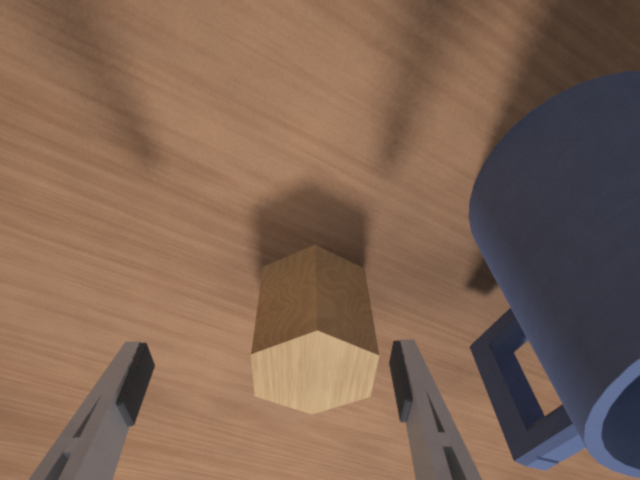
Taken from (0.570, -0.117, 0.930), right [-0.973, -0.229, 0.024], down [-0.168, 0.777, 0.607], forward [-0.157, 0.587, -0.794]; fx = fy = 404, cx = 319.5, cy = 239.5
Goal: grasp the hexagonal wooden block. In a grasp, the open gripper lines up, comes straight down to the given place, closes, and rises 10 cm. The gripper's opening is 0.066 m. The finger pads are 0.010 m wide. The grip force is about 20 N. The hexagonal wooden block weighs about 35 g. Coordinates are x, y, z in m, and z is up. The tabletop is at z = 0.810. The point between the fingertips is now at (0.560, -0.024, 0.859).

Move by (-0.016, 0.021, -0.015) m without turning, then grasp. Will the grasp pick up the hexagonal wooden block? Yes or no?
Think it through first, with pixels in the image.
Open fingertips: (213, 361) and (405, 359)
Their height above the table: 0.035 m
Way in: clear.
The fingers overlap it by 0.007 m from their tips.
Width at the pads: 0.040 m
Once gripped, the pads press on it head-on.
Weight: about 35 g
Center of mass: (313, 328), 0.000 m horizontally from the middle of where it's gripped
The pads can hold that.
Answer: Yes
